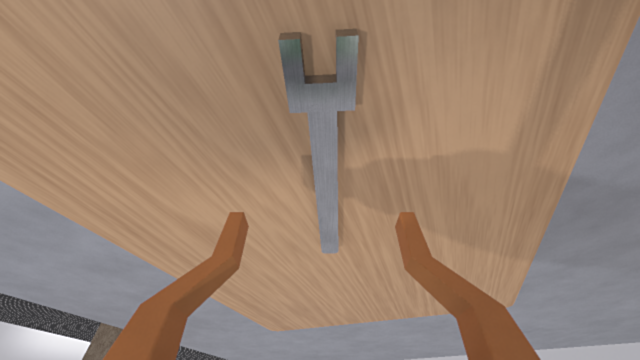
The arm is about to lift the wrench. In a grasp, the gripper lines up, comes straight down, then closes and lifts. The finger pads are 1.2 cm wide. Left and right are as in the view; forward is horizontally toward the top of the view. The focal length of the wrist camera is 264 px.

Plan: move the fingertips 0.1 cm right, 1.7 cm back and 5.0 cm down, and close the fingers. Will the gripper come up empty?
No

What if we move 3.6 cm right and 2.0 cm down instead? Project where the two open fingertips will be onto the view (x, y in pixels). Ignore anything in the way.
[325, 187] and [461, 188]

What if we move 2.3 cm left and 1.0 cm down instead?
[203, 202] and [346, 202]
